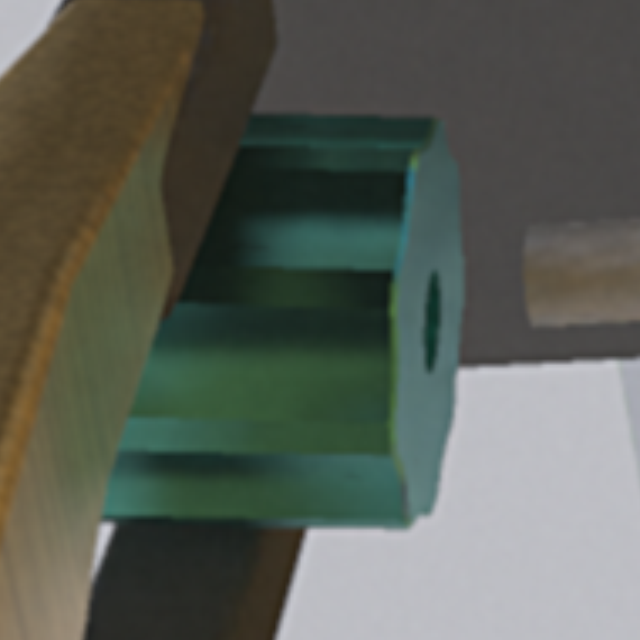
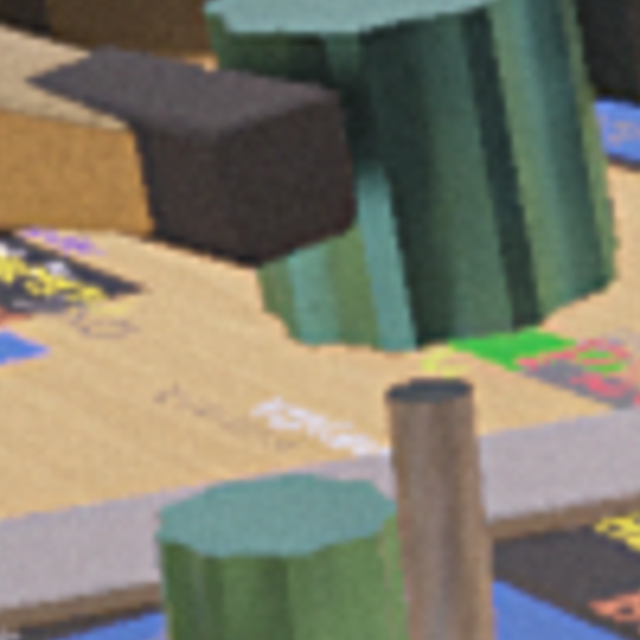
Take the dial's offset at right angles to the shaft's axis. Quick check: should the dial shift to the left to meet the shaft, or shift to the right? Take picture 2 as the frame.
It should shift to the left.
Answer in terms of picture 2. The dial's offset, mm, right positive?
2 mm
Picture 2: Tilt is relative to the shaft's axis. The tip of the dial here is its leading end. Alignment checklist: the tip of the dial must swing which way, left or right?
left
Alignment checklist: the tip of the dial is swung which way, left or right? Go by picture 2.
right
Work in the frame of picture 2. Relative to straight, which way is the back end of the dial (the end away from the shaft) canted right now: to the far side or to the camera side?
Camera side
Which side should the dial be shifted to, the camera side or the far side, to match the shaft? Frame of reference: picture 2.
The camera side, 2 mm.
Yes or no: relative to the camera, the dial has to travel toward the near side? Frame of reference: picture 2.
Yes
